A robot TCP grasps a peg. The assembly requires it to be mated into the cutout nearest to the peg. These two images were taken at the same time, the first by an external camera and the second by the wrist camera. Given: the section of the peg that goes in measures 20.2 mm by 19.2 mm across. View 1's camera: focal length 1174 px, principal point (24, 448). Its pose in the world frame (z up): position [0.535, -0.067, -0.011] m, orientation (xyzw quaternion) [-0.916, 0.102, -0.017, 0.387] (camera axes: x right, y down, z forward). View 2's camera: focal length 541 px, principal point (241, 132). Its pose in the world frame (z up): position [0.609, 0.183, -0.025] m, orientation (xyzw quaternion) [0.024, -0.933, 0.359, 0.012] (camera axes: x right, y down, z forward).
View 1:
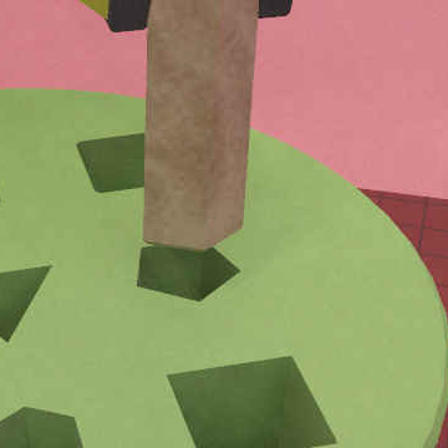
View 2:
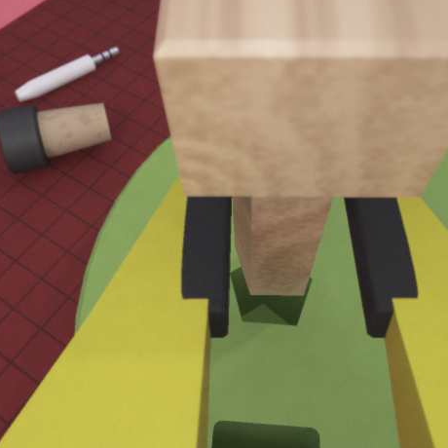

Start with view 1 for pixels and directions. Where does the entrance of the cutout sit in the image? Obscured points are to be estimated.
(184, 268)
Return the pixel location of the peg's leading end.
(187, 232)
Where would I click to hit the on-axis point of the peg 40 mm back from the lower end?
(196, 22)
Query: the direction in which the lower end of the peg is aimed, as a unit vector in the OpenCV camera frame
[0.04, 0.82, 0.57]
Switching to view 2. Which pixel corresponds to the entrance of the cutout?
(270, 288)
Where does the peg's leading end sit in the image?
(276, 261)
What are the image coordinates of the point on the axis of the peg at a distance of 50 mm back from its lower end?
(289, 158)
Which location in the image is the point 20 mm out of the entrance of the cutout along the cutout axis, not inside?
(277, 248)
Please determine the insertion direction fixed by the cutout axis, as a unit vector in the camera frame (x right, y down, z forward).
[-0.04, 0.67, 0.74]
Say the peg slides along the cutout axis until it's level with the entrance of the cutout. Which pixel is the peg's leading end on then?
(272, 280)
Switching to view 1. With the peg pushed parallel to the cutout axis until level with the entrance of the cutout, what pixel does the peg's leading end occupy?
(184, 275)
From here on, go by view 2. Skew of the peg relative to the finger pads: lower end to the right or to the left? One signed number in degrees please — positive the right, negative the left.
-1
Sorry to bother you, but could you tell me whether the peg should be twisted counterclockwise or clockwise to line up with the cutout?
Clockwise
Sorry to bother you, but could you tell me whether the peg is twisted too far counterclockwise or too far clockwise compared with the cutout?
Counterclockwise
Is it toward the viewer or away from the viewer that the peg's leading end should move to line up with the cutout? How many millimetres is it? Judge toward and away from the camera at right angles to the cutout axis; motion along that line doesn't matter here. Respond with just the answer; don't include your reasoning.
Toward, 2.2 mm
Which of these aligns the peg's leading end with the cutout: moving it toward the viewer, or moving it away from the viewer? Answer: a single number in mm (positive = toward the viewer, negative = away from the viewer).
2.2
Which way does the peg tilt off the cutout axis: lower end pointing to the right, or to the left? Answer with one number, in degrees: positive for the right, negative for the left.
1
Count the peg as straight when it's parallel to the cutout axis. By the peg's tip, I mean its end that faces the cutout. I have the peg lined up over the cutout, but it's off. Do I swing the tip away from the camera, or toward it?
Toward the camera.
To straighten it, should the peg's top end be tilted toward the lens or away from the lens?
Away from the lens, 10 degrees.
